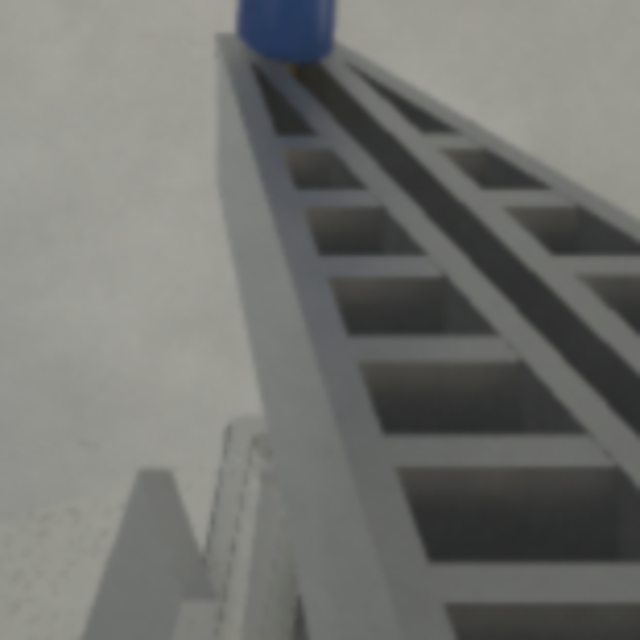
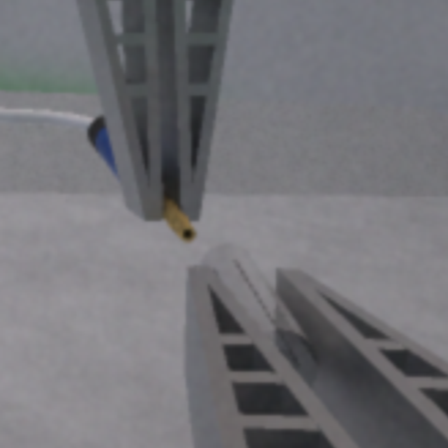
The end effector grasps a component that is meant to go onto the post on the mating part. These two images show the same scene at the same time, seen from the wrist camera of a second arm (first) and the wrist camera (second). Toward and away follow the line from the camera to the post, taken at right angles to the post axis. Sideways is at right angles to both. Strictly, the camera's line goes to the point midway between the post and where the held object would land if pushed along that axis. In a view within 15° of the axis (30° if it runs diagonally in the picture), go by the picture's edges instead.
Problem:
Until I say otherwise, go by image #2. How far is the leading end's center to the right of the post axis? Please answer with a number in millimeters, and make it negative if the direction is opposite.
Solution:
1
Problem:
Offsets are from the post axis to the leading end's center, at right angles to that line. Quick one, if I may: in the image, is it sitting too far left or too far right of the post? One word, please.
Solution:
right
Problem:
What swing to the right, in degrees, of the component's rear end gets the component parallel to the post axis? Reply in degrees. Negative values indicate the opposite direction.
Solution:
6
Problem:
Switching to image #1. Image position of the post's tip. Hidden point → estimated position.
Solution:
(270, 285)
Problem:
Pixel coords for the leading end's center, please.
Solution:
(273, 449)
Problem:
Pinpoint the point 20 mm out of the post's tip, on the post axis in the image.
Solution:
(260, 450)
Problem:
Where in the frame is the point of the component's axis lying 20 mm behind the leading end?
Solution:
(244, 606)
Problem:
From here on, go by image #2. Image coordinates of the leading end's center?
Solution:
(228, 271)
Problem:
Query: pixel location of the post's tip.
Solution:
(188, 234)
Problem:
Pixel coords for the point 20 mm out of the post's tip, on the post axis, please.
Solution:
(223, 277)
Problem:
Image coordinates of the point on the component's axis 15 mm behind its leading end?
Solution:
(250, 310)
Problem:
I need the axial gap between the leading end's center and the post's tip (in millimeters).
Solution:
19 mm
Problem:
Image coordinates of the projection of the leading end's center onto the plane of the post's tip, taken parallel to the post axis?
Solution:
(193, 230)
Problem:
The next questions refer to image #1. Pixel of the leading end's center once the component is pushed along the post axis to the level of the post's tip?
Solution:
(283, 291)
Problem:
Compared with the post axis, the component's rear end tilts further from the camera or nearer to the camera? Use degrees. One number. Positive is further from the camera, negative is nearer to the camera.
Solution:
-2
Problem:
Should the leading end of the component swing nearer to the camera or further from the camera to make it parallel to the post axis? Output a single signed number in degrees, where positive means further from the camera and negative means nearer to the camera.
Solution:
-2
